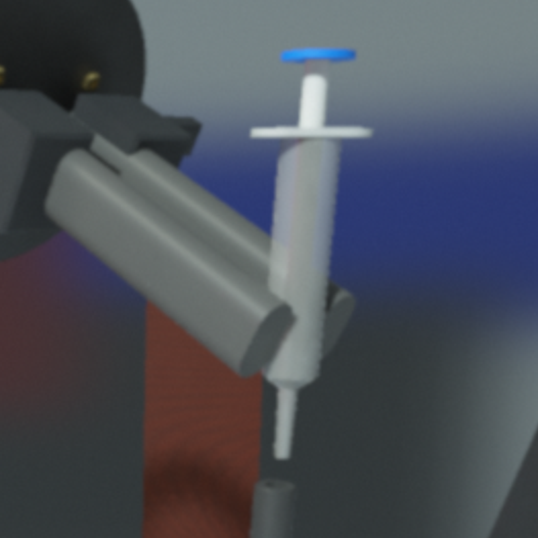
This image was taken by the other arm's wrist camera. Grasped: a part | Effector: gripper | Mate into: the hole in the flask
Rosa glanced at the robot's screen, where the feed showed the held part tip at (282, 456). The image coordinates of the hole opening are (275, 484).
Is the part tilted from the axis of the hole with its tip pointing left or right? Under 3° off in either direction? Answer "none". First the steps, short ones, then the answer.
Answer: Tip at (282, 456)
50 mm back along its center line: (301, 236)
If it were straight, that would be at (301, 236)
The difference has a component of 0.0 px right
At about 4.7 px/mm, that's 0.0 / 4.7 = 0.0 mm
Its back end leans asin(0.0 / 50) = 0° that way
=> none
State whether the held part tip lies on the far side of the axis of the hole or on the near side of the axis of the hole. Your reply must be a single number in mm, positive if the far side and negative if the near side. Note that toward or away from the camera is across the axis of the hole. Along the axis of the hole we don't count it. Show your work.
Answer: Tip at (282, 456), hole at (275, 484)
Gap along the axis ≈ 4.2 mm
Pushed straight in, it lands at (280, 473)
Its miss has a component of 11.4 px to the far side
Scale that way ≈ 1.16 px/mm
Offset = 11.4 / 1.16 = 9.8 mm
=> 9.8
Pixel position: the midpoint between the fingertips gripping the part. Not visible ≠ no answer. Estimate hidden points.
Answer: (298, 336)
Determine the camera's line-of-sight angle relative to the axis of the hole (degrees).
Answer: 74°
